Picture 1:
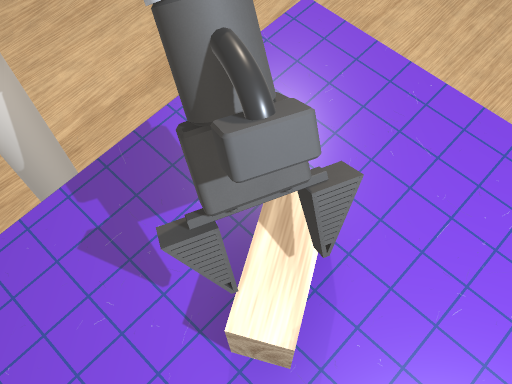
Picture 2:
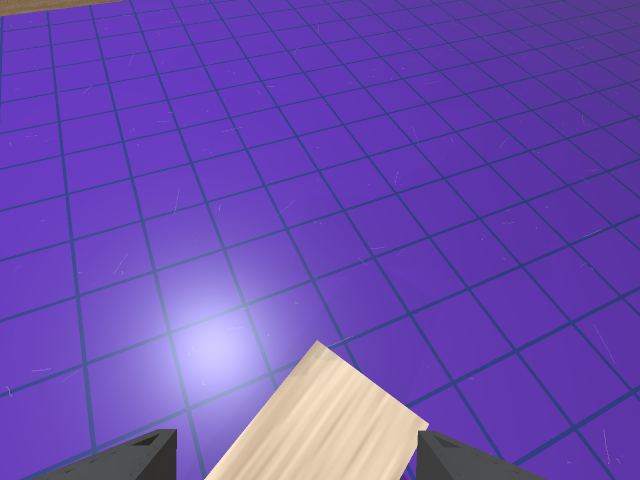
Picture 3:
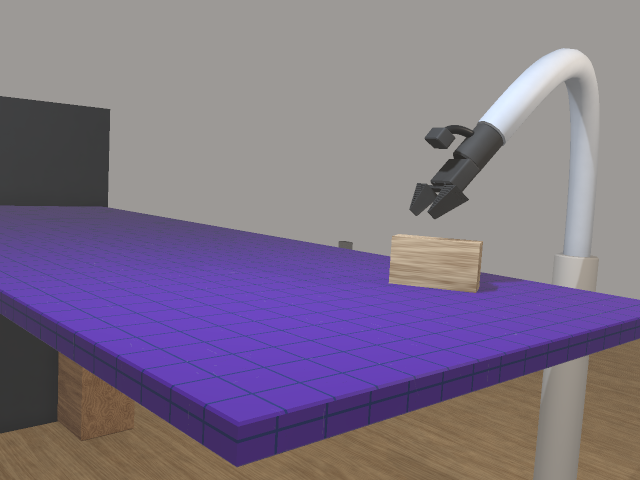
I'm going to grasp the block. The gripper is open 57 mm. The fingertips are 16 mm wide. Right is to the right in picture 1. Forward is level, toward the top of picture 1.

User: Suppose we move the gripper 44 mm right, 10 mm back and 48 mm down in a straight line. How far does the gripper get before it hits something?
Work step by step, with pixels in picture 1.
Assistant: Path of the gripper's tip: [277, 268] to [339, 304]
Height above the table: 109 mm to 61 mm
After 43 mm, a finger hits the block at [277, 302].
Answer: About 43 mm
